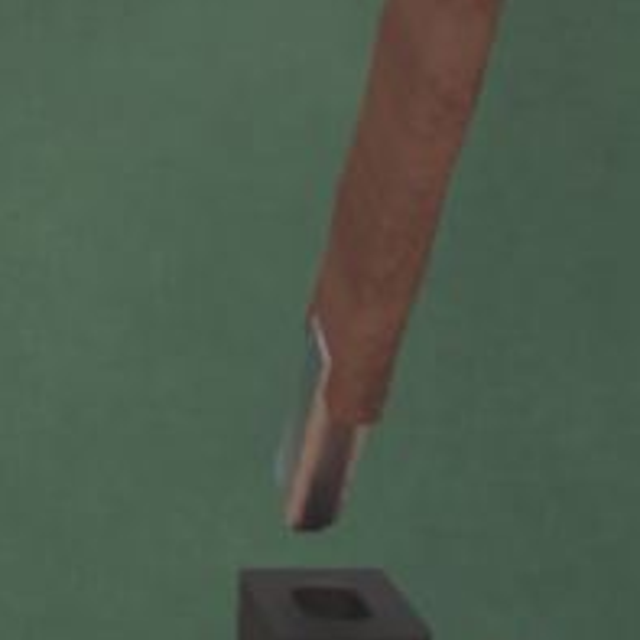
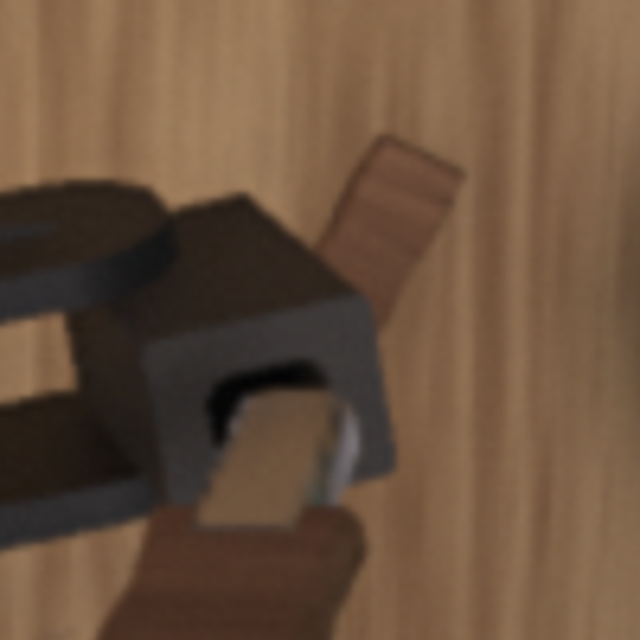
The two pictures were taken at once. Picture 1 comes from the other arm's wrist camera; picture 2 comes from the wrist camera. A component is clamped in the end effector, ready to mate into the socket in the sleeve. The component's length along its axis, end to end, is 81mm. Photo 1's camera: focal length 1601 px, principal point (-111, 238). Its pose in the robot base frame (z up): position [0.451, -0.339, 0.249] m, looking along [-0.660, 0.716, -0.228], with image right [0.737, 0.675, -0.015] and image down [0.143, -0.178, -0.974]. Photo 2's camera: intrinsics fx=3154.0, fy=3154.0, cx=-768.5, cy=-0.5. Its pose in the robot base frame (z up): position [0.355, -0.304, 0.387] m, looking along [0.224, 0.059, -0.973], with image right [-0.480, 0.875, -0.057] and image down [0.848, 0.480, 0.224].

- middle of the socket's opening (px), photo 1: (331, 600)
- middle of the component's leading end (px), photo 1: (302, 513)
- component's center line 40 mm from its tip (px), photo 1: (408, 126)
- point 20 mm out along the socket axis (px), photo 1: (342, 375)
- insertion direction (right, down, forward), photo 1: [0.00, 0.99, 0.17]
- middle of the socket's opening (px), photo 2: (271, 409)
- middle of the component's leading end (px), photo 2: (305, 411)
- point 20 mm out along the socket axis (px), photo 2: (381, 526)
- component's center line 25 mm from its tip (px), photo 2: (229, 606)
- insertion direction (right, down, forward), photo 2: [-0.01, -0.22, 0.97]
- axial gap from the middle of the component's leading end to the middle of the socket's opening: 7.8 mm
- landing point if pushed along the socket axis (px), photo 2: (264, 369)
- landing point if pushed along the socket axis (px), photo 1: (298, 600)
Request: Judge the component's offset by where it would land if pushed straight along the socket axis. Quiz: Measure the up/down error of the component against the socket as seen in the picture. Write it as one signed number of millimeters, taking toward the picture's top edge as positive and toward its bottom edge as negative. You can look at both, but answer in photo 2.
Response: +2.8 mm
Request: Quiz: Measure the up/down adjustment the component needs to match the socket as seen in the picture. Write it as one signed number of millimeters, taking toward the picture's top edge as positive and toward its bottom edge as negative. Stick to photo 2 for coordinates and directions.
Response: -2.8 mm
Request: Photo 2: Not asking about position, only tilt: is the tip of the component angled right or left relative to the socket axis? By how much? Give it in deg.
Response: right, 27.4°
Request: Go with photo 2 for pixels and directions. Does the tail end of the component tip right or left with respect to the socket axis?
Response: left
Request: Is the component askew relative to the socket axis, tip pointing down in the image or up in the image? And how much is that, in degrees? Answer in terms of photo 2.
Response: up, 8.1°
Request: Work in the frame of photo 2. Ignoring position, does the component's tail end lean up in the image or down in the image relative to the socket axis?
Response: down
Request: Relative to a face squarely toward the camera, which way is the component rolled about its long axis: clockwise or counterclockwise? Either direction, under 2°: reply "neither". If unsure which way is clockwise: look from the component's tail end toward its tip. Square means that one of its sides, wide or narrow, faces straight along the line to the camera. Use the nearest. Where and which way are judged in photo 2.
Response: counterclockwise
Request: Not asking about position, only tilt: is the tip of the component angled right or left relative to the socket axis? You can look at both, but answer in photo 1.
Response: left
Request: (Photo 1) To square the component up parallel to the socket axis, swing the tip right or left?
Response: right
